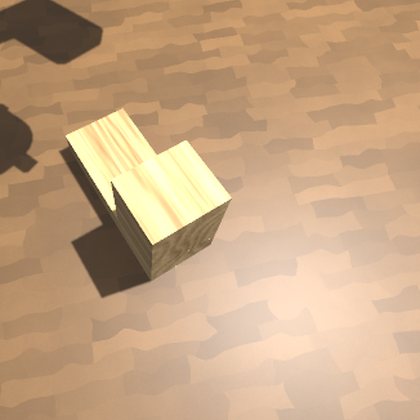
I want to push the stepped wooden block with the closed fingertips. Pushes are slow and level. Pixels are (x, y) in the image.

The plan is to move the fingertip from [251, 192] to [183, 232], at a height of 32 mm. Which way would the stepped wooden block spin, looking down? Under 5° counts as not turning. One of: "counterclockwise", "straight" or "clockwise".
clockwise
